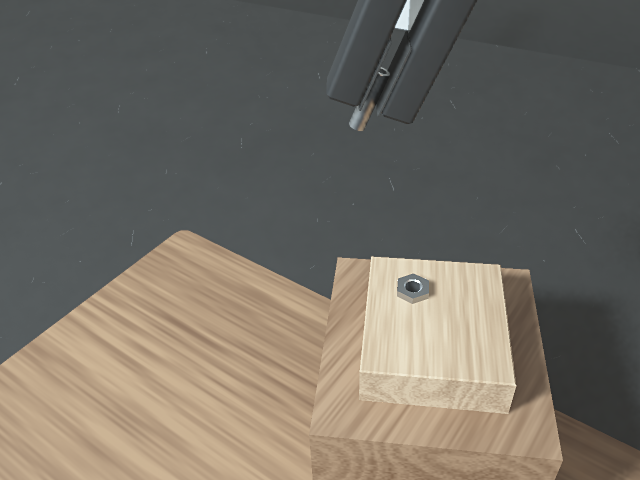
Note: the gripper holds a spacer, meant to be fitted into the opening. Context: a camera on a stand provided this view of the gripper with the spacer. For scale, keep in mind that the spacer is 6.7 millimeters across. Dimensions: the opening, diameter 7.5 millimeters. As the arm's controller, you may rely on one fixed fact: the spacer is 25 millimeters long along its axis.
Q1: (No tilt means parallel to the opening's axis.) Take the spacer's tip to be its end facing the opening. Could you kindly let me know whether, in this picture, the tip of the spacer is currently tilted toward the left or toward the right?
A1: The tip is tilted toward the left.
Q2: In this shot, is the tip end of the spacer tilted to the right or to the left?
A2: It's tilted to the left.
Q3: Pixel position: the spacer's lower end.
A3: x=356, y=125
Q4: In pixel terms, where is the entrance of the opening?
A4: x=413, y=285
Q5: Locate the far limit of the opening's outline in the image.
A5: x=413, y=280
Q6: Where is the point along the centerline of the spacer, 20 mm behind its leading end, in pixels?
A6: x=376, y=82
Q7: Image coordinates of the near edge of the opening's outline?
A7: x=413, y=291
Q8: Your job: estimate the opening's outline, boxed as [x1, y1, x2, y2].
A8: [405, 280, 421, 291]
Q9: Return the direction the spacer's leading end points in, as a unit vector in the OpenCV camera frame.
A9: [-0.33, 0.70, 0.64]
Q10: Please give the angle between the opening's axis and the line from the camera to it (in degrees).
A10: 45°
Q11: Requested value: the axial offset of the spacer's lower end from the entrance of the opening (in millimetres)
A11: 85 mm
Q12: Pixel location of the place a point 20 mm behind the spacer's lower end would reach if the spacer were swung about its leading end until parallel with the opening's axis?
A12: x=357, y=79
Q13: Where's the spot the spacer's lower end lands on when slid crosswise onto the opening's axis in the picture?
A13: x=427, y=130
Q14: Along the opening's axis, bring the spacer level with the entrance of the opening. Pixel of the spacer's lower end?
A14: x=355, y=279
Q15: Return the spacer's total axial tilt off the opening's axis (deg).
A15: 22°
